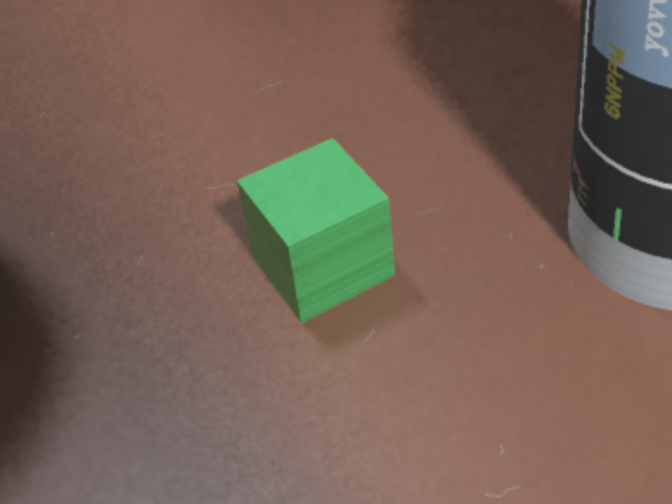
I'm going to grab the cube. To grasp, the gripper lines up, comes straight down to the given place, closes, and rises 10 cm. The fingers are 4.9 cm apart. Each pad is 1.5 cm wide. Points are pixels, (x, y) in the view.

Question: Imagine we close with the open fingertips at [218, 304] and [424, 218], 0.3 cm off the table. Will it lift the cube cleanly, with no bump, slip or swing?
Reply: Yes
